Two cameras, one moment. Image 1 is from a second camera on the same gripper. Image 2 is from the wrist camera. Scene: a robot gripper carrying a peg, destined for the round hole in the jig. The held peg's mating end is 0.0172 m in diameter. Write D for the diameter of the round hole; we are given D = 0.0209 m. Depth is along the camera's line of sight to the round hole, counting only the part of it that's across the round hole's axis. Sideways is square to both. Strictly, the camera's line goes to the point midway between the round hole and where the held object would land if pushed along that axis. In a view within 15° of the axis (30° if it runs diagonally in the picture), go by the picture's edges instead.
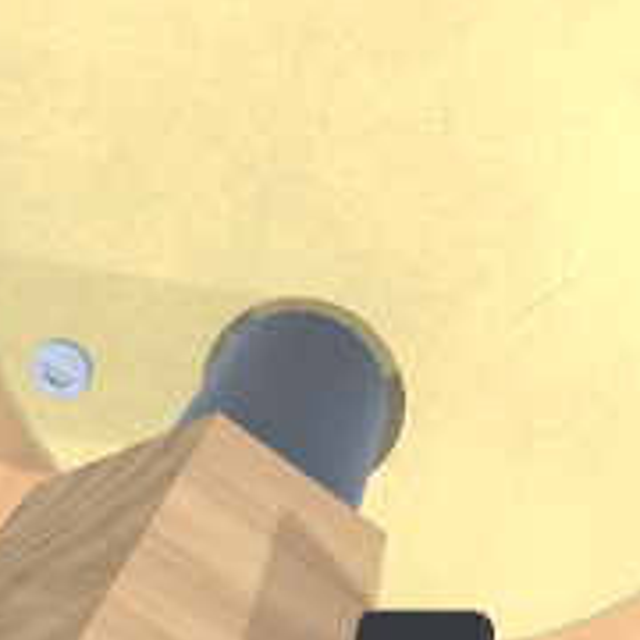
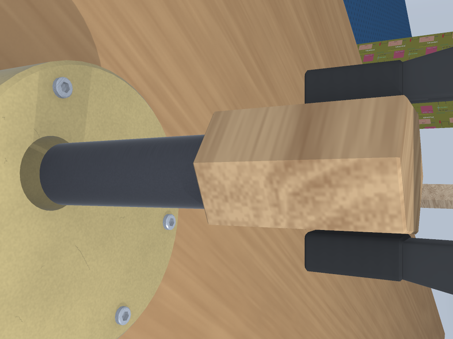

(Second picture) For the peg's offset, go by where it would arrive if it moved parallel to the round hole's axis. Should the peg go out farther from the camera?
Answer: No
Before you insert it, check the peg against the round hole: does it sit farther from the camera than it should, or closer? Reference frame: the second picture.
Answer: Farther
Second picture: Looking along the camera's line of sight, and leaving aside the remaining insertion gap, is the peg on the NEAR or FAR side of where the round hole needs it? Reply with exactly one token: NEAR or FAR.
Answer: FAR
